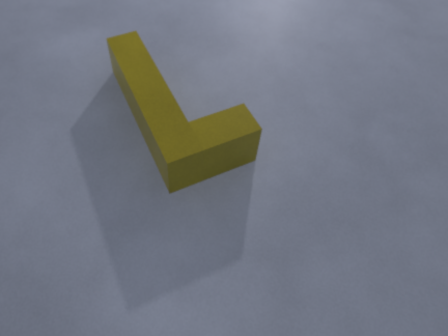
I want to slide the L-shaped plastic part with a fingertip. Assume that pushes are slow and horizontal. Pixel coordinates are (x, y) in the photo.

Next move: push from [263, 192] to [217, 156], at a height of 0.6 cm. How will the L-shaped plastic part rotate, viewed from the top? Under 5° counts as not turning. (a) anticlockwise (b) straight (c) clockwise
b

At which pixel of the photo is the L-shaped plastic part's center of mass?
[167, 113]

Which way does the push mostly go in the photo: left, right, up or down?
left
